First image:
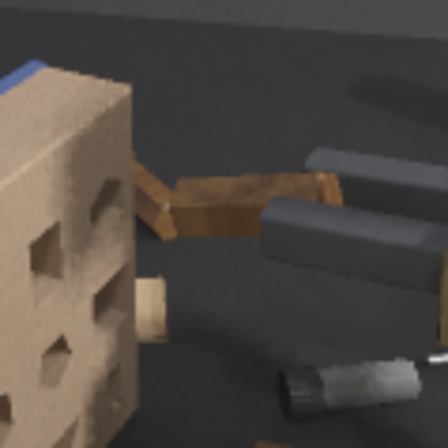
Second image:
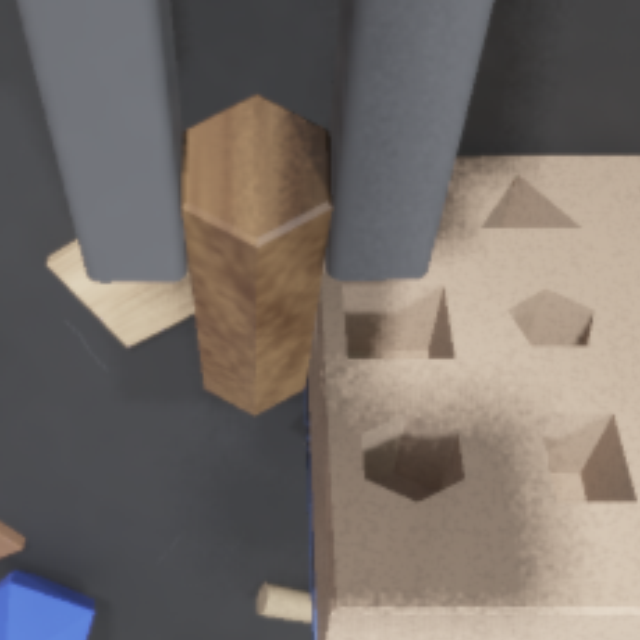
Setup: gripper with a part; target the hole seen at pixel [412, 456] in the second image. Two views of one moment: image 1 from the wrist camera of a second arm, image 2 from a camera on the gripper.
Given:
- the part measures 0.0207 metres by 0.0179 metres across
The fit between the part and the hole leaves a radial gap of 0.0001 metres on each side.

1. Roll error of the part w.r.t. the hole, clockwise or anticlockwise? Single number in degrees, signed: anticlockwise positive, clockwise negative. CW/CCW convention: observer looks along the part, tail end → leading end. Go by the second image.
1
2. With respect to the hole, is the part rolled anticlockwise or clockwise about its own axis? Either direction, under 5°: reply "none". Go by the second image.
none
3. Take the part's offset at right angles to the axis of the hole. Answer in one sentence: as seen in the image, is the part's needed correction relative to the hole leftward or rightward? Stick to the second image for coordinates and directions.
Its needed correction is rightward.
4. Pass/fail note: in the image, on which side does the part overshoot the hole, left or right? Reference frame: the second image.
Left
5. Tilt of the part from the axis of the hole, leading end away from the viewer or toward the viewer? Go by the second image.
Away
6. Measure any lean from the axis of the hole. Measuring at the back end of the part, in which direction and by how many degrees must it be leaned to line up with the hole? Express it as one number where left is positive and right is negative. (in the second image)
+3°
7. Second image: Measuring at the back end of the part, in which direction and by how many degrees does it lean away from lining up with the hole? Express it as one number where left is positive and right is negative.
-3°
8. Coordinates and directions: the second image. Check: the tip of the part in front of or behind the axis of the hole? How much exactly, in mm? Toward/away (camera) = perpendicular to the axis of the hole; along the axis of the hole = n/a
Behind, 8.7 mm
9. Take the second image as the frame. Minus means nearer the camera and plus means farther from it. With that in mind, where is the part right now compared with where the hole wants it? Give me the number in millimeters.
+8.7 mm
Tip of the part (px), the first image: [185, 208]
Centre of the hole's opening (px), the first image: [107, 209]
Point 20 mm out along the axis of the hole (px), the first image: [168, 226]
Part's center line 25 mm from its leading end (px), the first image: [255, 206]
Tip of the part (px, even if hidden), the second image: [254, 363]
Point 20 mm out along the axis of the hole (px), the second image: [432, 376]
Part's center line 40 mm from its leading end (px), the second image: [256, 216]
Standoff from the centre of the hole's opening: 10.8 mm
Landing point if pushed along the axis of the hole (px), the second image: [254, 405]
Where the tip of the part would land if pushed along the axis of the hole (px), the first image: [155, 200]
